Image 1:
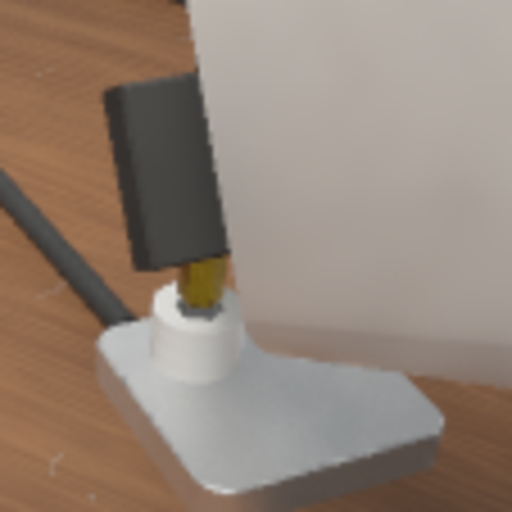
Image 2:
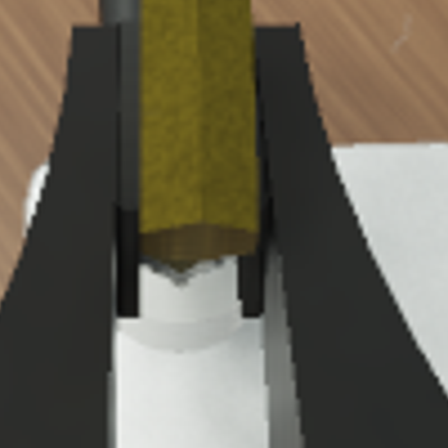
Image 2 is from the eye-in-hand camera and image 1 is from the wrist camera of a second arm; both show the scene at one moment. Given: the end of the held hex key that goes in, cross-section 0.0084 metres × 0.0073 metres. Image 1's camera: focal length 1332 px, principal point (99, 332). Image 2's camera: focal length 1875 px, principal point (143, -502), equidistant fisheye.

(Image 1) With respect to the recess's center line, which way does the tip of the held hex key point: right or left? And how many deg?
0°
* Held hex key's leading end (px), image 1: (199, 297)
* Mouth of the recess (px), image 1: (199, 306)
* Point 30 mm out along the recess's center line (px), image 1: (212, 161)
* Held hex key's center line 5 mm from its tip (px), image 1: (202, 274)
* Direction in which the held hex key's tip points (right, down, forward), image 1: [-0.03, 0.81, 0.59]
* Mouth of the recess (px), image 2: (180, 239)
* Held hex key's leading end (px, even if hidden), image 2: (180, 233)
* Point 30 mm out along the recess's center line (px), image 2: (187, 124)
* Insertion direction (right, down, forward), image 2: [0.00, 0.66, 0.75]
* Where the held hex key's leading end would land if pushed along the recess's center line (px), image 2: (180, 240)
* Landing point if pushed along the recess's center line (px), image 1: (199, 306)
